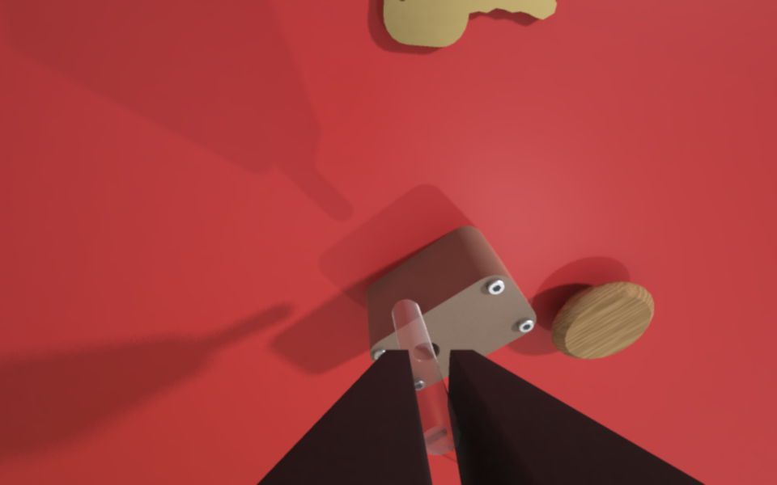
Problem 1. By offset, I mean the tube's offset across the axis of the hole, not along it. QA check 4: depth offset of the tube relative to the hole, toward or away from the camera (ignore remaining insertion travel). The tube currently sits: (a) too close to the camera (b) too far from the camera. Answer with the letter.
a

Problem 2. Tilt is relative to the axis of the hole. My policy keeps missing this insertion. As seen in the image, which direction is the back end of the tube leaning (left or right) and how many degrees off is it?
Right, 2.3 degrees

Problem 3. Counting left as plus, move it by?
-3.9 mm

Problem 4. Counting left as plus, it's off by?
3.9 mm

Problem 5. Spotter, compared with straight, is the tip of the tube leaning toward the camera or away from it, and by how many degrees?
Away from the camera, 7.4°
